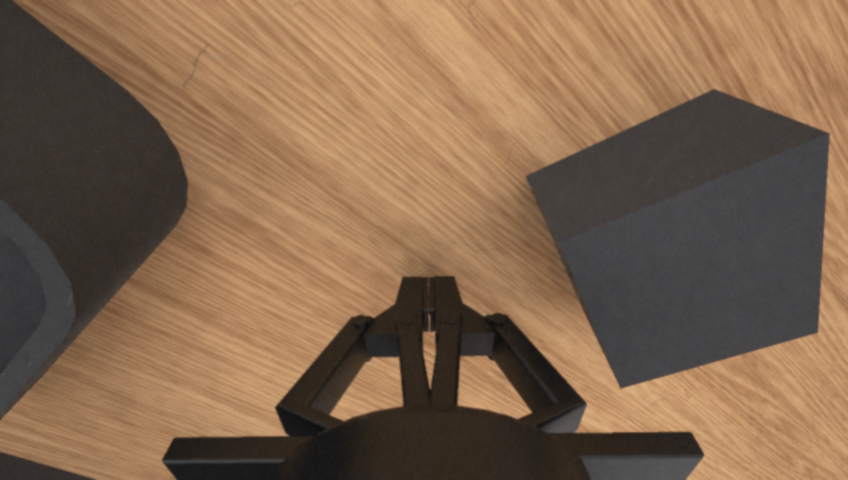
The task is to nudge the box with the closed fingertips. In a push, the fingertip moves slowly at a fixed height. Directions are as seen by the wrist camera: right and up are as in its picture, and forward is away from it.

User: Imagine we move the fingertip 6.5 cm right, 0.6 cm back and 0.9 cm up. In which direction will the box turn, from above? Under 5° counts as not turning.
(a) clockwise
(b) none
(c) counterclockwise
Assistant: c

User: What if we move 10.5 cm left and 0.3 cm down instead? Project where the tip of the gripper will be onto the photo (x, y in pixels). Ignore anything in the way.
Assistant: (155, 295)
